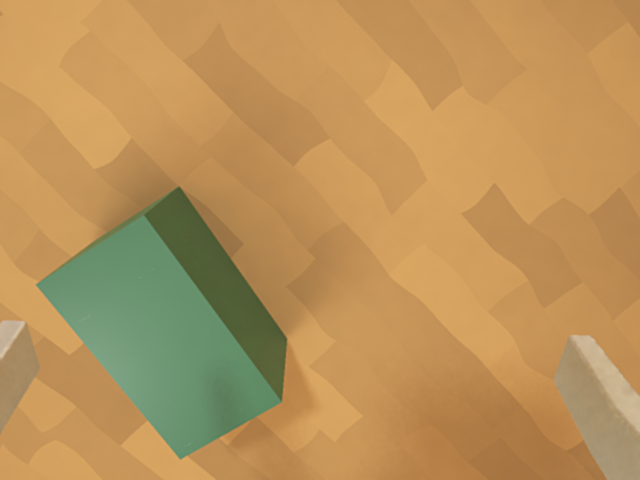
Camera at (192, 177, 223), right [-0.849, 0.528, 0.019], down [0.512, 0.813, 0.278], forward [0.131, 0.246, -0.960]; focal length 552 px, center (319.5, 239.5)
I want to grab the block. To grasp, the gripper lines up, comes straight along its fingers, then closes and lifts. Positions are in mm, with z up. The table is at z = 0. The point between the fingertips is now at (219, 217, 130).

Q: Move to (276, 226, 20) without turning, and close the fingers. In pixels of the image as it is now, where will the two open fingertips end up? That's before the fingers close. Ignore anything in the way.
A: (69, 303) and (319, 310)

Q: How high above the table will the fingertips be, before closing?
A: 20 mm

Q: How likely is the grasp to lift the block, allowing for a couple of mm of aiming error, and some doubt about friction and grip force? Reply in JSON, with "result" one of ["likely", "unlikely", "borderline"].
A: {"result": "likely"}
